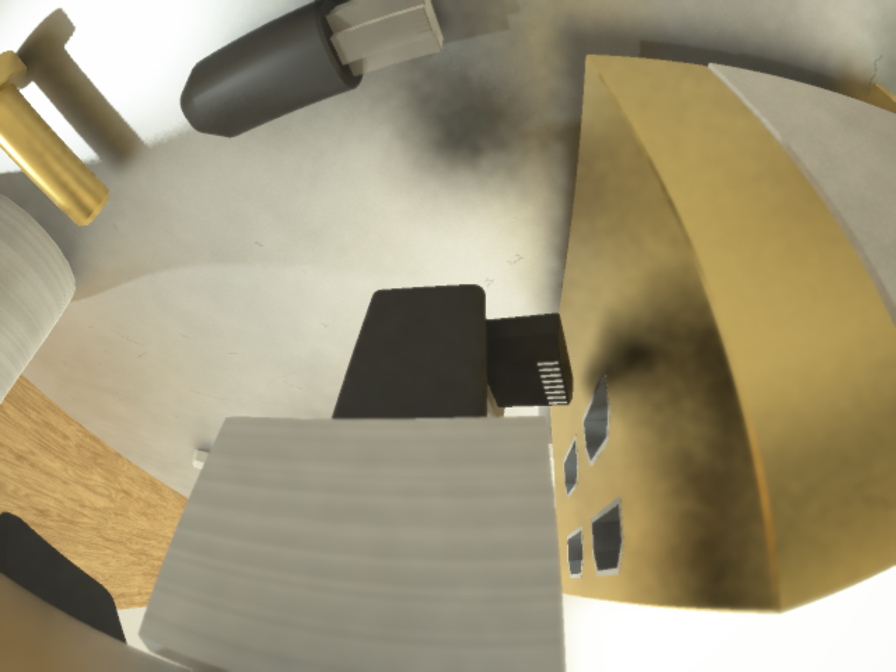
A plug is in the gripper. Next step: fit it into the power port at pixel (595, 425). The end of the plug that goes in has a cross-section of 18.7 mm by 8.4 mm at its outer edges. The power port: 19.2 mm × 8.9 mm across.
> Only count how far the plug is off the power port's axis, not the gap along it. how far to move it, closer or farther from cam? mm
closer, 6 mm
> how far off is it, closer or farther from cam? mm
farther, 6 mm
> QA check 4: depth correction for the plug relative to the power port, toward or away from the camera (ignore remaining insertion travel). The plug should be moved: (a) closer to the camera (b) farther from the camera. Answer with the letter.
a
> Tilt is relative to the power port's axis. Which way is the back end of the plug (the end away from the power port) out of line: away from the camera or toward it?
Away from the camera
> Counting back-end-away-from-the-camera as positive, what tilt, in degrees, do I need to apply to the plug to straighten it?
-17 degrees
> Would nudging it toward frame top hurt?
Yes
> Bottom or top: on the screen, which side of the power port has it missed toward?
top
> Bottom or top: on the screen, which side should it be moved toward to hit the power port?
bottom
